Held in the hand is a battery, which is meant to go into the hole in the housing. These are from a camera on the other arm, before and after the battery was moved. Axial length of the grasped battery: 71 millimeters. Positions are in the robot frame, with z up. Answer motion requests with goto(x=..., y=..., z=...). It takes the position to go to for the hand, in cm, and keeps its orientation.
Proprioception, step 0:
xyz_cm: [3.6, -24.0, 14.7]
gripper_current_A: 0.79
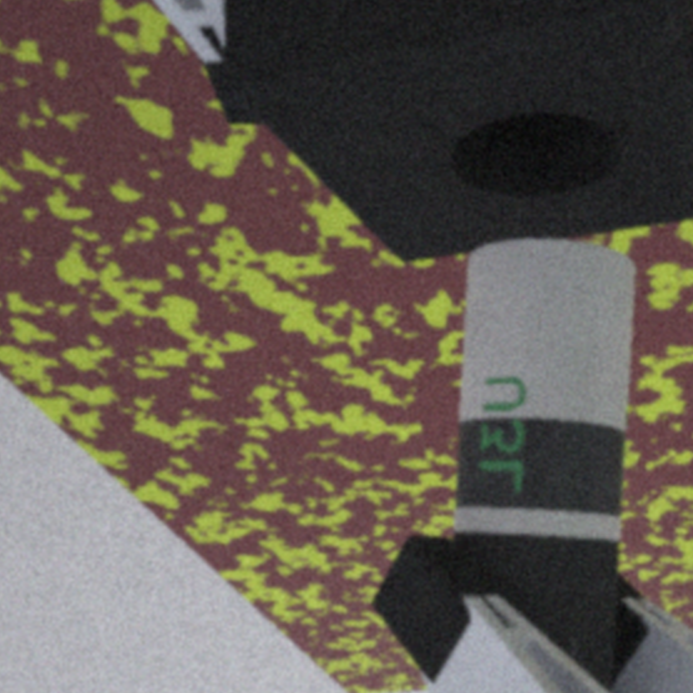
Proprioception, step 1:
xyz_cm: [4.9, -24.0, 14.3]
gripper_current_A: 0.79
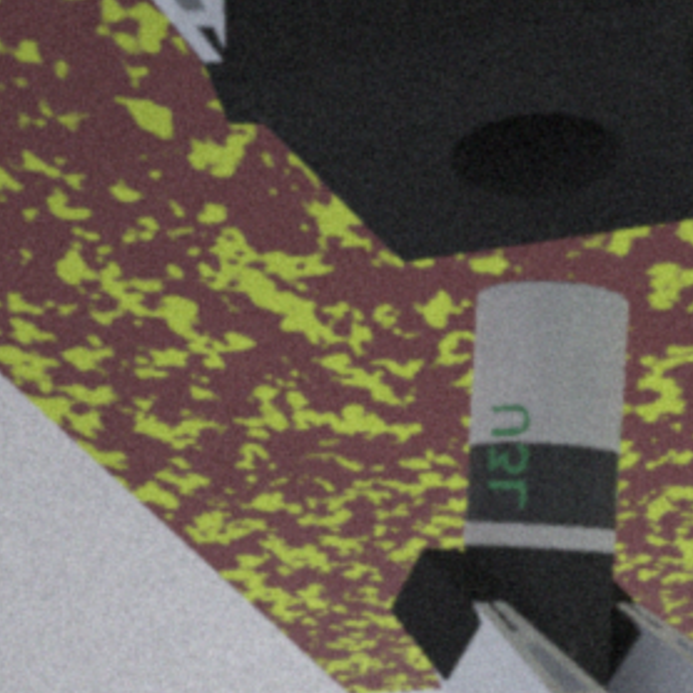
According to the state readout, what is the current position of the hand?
[4.9, -24.0, 14.3]
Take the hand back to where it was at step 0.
goto(x=3.6, y=-24.0, z=14.7)
